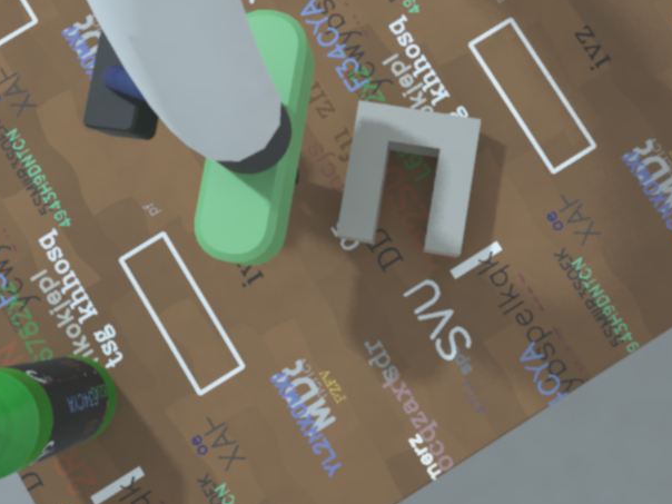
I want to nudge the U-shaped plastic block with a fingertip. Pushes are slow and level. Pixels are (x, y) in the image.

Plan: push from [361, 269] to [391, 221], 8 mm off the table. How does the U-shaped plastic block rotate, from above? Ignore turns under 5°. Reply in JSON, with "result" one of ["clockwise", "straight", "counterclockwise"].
{"result": "straight"}
